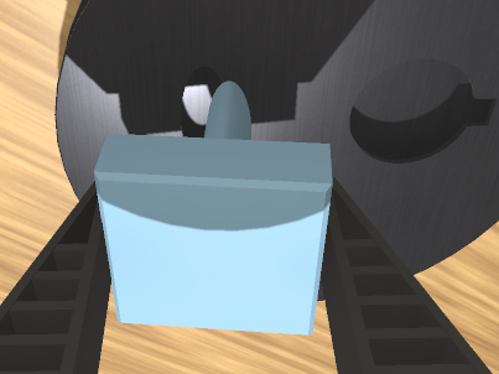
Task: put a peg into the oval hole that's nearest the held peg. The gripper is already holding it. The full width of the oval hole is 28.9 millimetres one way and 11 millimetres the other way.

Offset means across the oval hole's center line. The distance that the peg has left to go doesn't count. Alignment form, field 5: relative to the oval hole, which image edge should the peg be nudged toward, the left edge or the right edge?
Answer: Left edge
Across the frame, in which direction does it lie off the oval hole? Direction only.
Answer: right
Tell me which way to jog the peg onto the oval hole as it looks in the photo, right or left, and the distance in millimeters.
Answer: Left, 5.4 millimeters
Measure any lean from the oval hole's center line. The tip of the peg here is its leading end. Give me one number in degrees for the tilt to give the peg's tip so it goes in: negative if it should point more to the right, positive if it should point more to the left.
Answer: +9°
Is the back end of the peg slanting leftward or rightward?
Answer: It slants leftward.
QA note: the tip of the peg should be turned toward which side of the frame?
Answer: Left
